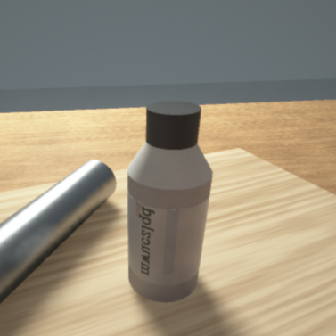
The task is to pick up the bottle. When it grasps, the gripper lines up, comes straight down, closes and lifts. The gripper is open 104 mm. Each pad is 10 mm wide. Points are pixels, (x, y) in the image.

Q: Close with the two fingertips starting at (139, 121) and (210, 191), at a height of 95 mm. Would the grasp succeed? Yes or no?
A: Yes
